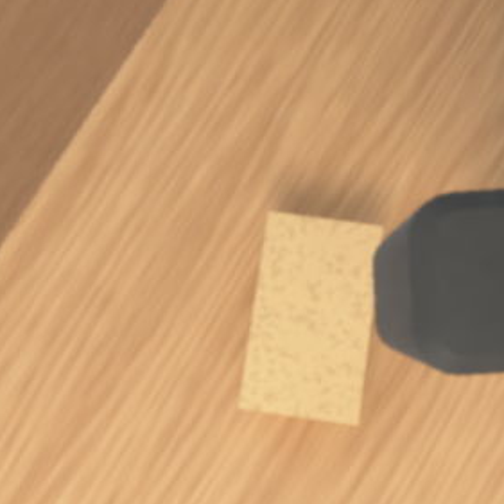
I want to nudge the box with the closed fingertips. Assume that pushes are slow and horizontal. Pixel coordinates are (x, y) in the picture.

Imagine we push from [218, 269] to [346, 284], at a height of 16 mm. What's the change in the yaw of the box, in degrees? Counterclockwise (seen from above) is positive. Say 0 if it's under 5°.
-42

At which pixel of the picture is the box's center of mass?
[312, 320]

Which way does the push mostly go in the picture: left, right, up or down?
right
